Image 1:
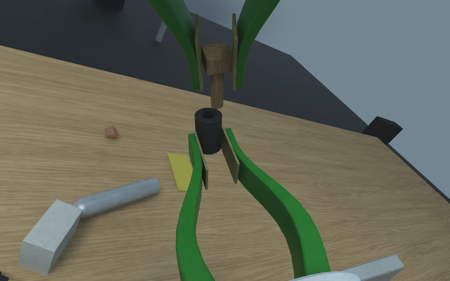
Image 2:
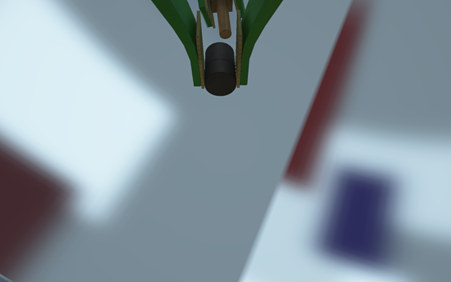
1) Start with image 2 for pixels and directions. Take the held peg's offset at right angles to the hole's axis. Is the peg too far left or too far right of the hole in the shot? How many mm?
Right, 3.6 mm
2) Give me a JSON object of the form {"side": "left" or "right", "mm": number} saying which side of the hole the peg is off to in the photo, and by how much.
{"side": "right", "mm": 3.6}
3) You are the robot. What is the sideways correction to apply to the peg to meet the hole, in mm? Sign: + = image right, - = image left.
-3.6 mm
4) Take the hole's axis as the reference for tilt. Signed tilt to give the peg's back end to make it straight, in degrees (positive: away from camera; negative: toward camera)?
+10°
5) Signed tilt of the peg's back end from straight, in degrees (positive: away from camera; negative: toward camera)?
-10°
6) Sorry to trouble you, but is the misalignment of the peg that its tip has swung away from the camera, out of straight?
Yes
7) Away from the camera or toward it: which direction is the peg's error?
Toward the camera.
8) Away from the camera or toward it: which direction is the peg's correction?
Away from the camera.
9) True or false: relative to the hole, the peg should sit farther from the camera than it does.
True
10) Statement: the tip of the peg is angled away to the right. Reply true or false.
true
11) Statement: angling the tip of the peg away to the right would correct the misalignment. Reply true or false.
false
